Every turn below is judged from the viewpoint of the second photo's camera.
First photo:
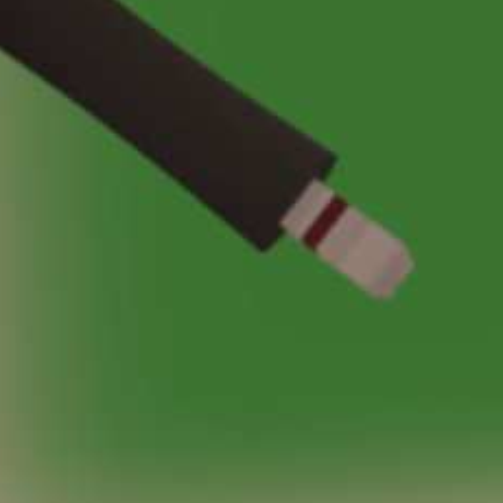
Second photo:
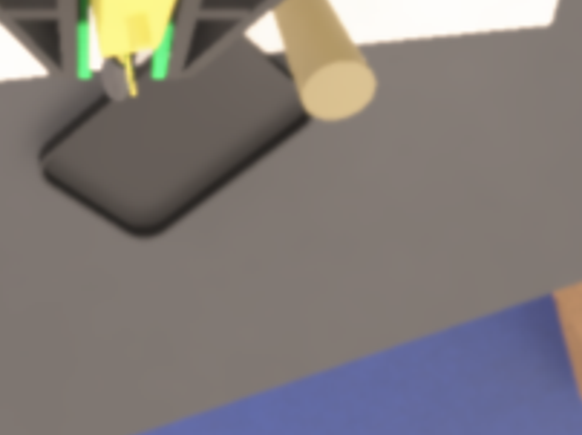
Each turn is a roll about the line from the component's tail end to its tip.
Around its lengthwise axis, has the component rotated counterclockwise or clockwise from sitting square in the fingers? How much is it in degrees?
counterclockwise, 9°
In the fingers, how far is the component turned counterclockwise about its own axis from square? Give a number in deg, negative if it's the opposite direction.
9
